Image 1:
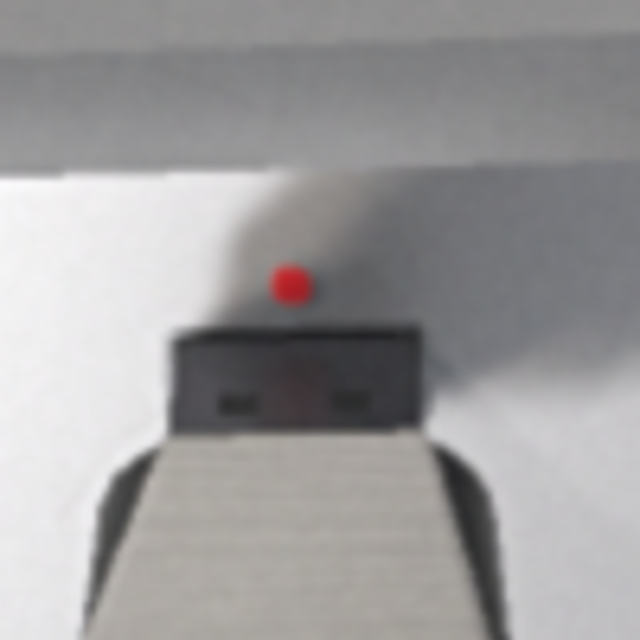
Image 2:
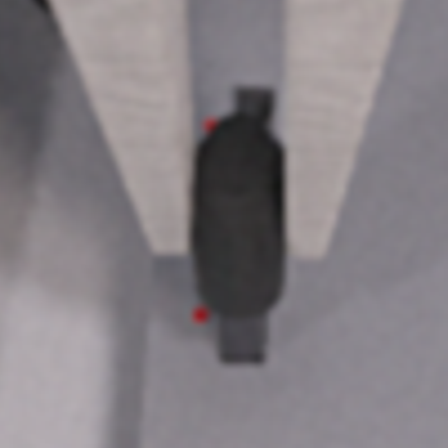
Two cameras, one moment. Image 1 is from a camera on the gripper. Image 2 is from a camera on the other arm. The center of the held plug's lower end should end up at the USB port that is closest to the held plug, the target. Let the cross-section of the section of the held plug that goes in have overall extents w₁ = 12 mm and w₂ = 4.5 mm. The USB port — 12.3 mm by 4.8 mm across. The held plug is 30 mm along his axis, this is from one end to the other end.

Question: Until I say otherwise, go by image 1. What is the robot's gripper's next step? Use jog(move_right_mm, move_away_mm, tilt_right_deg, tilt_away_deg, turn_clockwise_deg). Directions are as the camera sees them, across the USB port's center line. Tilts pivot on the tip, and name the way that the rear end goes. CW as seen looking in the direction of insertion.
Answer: jog(0.0, 0.0, 0, 0, 0)
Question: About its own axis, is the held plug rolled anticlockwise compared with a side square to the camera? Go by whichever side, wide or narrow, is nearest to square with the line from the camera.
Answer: yes
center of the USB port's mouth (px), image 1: [296, 376]
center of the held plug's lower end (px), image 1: [297, 378]
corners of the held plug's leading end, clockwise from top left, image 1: [172, 341], [419, 334], [423, 414], [178, 421]
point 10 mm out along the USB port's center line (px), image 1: [293, 497]
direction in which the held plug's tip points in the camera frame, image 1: [0.06, -0.31, 0.95]
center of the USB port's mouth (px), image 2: [244, 317]
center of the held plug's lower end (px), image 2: [243, 316]
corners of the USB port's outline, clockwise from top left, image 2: [226, 273], [266, 274], [262, 362], [221, 361]
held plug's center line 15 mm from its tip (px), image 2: [241, 239]
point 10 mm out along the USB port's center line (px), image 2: [242, 268]
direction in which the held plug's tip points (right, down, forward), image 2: [-0.01, 0.42, 0.91]
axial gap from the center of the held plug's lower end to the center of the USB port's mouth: 0.2 mm
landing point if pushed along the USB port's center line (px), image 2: [243, 317]
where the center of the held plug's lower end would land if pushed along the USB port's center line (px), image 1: [297, 376]
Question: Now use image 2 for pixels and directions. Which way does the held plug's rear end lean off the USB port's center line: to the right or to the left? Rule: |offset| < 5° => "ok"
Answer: ok
